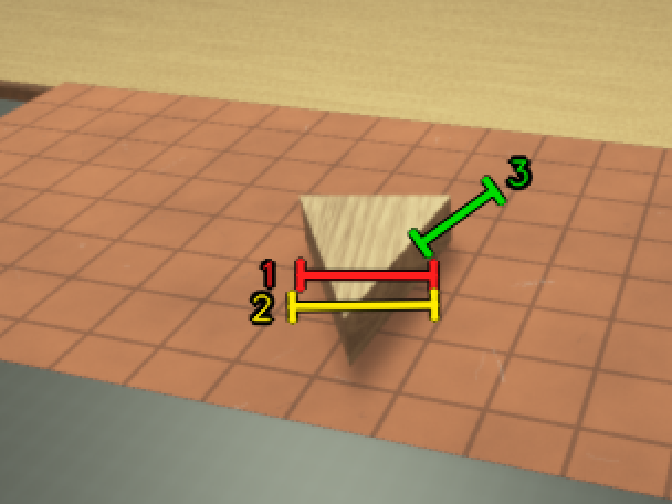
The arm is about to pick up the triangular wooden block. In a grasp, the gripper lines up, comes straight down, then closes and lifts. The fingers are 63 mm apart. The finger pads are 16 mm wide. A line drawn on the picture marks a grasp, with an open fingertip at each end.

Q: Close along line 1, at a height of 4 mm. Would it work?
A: Yes
